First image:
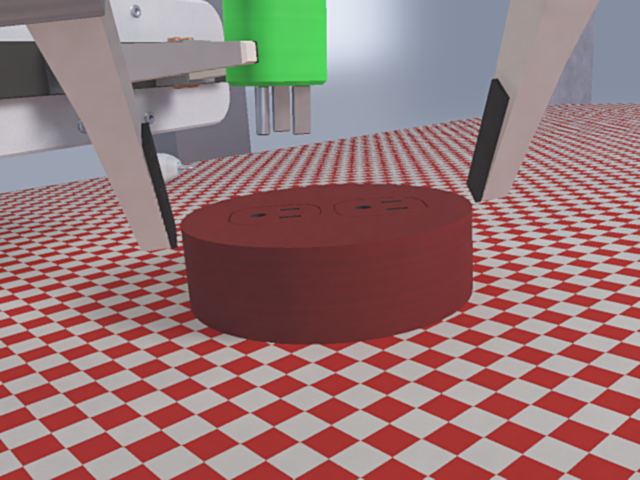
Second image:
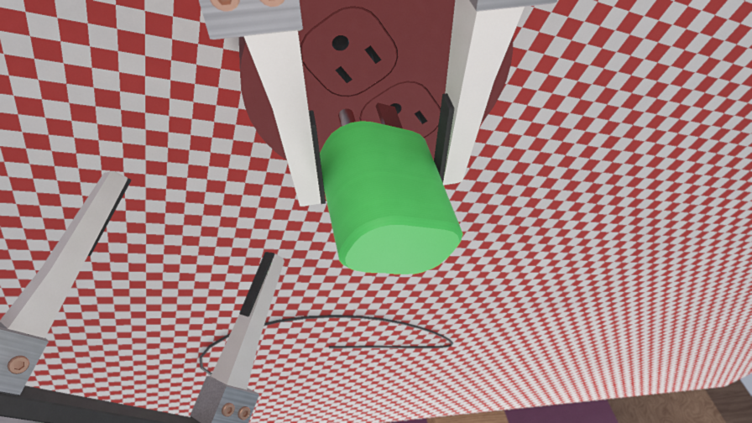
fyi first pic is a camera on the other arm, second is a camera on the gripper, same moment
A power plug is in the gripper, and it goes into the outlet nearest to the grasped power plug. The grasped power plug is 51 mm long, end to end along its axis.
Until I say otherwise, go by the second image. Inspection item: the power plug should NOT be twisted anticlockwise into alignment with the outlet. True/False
True

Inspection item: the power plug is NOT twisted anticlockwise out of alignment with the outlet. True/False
False

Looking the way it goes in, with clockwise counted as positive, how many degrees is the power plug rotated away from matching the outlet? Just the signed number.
-31

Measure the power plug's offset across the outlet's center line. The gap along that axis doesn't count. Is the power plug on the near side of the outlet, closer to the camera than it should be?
No

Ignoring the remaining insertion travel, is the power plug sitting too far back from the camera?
Yes.

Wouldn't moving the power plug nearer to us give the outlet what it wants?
Yes

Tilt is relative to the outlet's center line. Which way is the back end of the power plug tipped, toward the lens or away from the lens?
Away from the lens

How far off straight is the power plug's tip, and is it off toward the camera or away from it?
3°, toward the camera

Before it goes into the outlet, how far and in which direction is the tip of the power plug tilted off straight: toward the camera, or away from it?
3° toward the camera

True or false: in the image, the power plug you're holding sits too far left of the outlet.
True

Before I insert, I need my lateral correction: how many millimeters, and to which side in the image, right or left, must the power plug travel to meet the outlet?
1.9 mm, right

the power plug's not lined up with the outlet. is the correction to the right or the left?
to the right
